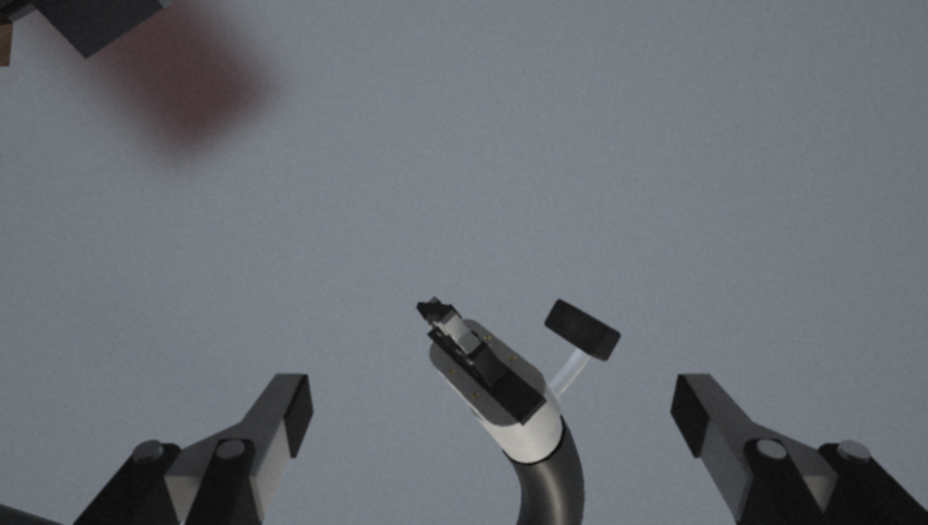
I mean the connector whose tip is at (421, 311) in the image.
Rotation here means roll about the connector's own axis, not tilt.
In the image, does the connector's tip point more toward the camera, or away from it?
Toward
